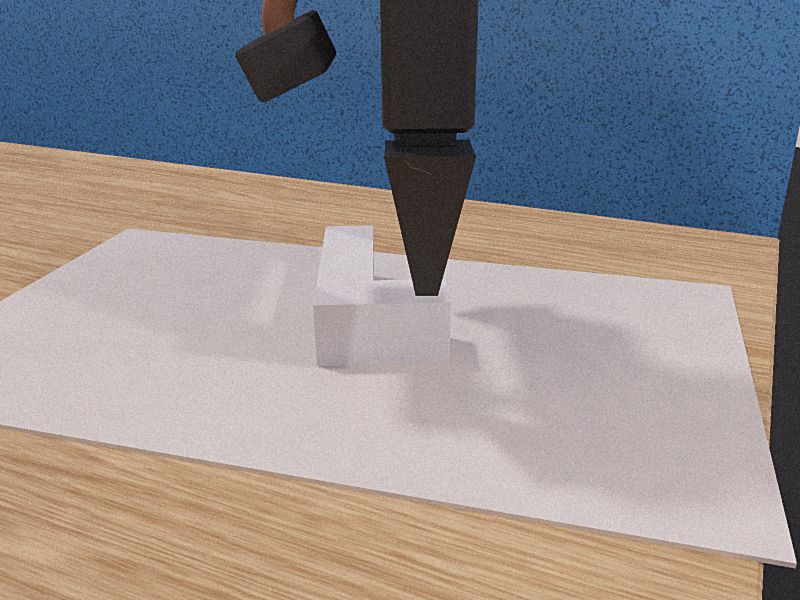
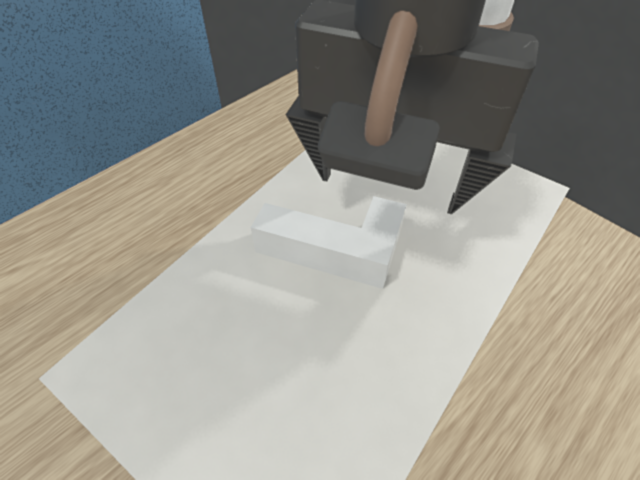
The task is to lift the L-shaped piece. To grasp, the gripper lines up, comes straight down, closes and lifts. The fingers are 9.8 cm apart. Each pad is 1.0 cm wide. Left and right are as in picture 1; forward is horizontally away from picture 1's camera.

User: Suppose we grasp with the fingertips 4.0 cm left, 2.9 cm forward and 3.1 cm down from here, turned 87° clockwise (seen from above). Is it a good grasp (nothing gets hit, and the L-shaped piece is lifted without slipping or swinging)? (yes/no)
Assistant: yes
